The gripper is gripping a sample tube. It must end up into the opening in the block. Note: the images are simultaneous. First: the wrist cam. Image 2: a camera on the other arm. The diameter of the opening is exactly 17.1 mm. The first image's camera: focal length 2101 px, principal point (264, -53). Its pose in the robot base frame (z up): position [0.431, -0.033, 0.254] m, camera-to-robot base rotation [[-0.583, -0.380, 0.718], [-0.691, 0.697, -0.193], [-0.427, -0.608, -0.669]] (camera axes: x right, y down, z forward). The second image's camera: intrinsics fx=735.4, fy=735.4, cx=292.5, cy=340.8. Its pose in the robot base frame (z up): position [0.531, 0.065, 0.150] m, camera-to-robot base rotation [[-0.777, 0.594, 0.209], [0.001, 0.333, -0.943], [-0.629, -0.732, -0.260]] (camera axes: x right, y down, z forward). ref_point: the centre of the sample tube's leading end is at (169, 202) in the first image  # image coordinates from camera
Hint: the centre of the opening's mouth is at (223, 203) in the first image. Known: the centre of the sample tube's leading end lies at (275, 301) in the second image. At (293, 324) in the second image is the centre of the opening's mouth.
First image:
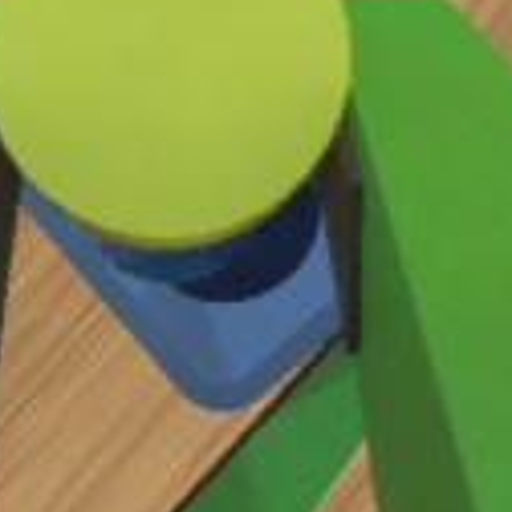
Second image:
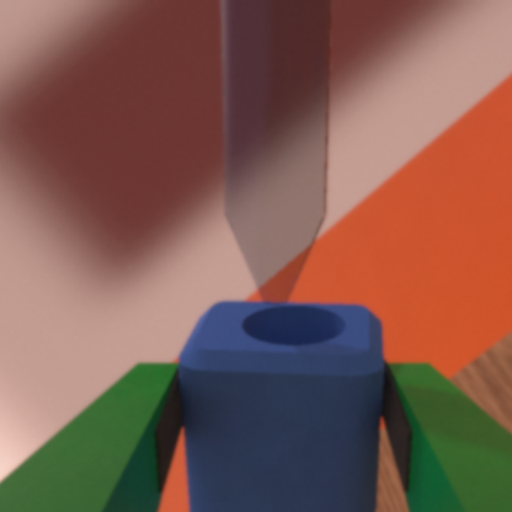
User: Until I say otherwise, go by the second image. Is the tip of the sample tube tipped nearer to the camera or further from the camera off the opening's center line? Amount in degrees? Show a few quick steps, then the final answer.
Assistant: Tip at (275, 301)
30 mm back along its center line: (276, 100)
If it were straight, that would be at (272, 101)
The difference has a component of 1.6 px further from the camera
At about 0.76 px/mm, that's 1.6 / 0.76 = 2.1 mm
Its back end leans asin(2.1 / 30) = 4° that way, so its tip points nearer to the camera
=> 4 deg nearer
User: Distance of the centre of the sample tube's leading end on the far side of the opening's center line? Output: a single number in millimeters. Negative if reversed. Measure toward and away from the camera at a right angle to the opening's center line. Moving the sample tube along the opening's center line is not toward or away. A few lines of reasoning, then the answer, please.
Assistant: Tip at (275, 301), opening at (293, 324)
Gap along the axis ≈ 5.2 mm
Pushed straight in, it lands at (275, 331)
Its miss has a component of 7.4 px nearer to the camera
Scale that way ≈ 2.4 px/mm
Offset = 7.4 / 2.4 = 3.1 mm
=> -3.1
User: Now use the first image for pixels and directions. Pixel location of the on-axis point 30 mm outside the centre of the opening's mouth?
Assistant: (206, 179)
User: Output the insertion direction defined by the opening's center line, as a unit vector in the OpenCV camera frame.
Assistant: [0.02, 0.18, 0.98]
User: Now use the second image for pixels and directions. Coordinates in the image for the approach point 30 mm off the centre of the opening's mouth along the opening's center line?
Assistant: (293, 136)
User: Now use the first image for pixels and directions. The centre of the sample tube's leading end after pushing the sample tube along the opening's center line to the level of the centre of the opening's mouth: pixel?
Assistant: (173, 206)
